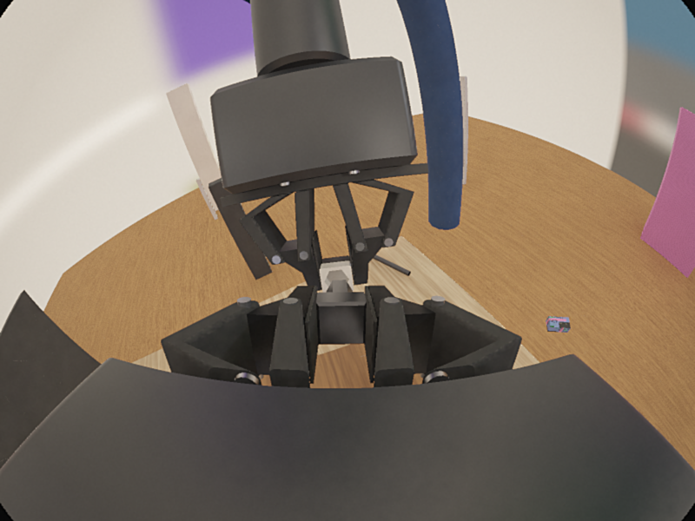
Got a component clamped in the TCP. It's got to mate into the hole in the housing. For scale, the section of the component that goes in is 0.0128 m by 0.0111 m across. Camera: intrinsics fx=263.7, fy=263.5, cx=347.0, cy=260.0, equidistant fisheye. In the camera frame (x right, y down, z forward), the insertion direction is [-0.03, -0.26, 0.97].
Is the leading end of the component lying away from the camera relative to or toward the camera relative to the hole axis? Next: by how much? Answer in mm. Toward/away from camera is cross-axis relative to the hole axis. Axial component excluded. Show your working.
Leading end at (339, 289), hole at (336, 280)
Gap along the axis ≈ 10.4 mm
Pushed straight in, it lands at (339, 282)
Its miss has a component of 2.2 px away from the camera
Scale that way ≈ 1.79 px/mm
Offset = 2.2 / 1.79 = 1.2 mm
So: Away, 1.2 mm
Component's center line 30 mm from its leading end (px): (341, 317)
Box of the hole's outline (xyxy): [325, 269, 348, 291]
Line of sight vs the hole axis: 19°
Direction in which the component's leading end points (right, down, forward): [-0.05, -0.25, 0.97]
